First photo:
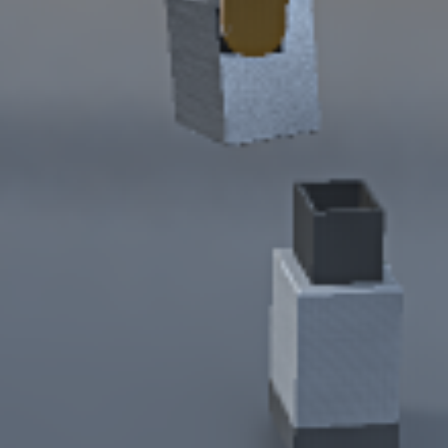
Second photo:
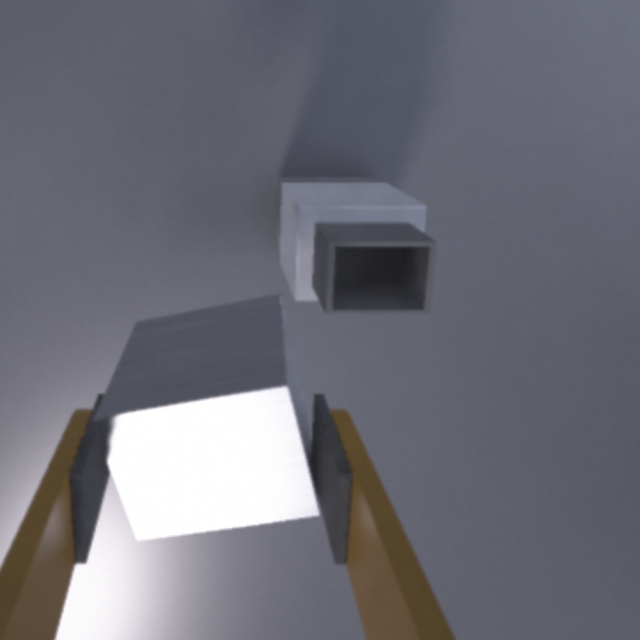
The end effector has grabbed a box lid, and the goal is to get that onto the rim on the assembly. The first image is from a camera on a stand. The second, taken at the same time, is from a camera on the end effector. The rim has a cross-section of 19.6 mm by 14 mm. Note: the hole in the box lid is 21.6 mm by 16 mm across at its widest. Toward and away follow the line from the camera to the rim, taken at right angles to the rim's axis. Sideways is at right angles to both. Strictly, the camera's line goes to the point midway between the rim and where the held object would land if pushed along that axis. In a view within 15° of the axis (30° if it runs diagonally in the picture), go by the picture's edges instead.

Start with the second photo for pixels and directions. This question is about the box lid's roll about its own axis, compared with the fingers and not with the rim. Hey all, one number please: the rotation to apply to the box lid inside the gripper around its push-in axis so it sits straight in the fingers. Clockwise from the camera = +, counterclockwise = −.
15°
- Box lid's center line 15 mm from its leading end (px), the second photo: (215, 408)
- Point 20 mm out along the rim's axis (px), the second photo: (418, 322)
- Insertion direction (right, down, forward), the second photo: [0.00, -0.24, 0.97]
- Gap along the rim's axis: 5.5 mm
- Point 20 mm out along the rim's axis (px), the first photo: (341, 98)

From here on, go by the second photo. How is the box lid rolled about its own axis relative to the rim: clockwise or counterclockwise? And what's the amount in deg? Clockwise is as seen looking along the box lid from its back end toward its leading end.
14 degrees counterclockwise

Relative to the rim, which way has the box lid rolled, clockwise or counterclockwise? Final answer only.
Counterclockwise
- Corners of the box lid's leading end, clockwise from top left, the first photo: (176, 124), (266, 108), (320, 130), (227, 147)

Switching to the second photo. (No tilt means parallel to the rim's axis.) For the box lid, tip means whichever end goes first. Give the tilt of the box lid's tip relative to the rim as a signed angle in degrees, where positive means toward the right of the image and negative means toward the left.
+6°

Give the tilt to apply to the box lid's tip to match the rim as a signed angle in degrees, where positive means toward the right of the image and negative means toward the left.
-6°
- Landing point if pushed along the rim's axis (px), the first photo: (247, 153)
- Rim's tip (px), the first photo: (338, 195)
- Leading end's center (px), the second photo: (221, 357)
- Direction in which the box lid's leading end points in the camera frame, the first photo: [0.07, 0.95, 0.31]
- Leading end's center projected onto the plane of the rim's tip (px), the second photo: (221, 344)
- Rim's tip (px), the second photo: (380, 278)

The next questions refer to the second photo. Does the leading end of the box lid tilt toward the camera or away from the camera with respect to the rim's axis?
Toward

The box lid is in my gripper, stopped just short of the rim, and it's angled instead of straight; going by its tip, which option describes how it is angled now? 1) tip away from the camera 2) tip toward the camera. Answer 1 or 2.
2
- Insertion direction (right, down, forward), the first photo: [-0.02, 0.93, 0.38]

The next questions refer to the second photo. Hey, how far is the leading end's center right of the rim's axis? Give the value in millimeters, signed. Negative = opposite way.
-32.2
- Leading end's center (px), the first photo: (247, 127)
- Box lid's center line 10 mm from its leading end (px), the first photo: (243, 79)

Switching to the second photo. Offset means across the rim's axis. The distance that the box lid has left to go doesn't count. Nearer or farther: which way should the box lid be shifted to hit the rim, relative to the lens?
Nearer

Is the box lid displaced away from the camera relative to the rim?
Yes

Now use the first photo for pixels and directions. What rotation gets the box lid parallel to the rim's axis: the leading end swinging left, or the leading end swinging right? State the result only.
Left

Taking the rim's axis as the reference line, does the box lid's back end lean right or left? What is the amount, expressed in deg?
5 degrees left
